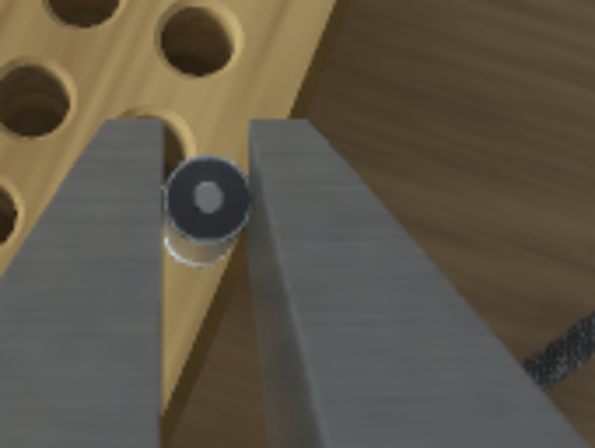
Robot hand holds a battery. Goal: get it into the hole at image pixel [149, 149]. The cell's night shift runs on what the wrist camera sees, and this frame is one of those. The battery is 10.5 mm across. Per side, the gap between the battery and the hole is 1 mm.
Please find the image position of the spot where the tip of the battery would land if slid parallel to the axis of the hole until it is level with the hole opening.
(192, 245)
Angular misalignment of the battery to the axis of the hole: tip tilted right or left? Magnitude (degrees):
Right, 4°
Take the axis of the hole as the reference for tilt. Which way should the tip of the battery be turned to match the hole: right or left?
Left
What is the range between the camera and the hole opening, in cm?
19.9 cm
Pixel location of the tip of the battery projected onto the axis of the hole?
(153, 131)
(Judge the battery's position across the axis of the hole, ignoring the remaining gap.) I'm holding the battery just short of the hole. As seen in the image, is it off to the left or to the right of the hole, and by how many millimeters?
To the right, 7 mm
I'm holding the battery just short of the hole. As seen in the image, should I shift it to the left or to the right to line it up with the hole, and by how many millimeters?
To the left, 7 mm
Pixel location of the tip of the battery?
(198, 232)
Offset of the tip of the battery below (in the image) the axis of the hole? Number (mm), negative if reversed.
16
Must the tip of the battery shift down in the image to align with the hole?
No
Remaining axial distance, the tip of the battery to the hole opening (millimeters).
11 mm
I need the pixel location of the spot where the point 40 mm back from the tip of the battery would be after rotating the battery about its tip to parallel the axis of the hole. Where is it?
(231, 167)
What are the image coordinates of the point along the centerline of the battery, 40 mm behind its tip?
(207, 203)
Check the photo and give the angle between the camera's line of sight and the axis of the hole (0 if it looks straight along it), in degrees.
15°
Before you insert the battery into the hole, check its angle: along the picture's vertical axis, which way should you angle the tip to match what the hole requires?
Down
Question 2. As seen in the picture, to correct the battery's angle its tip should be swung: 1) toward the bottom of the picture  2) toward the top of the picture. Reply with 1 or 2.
1
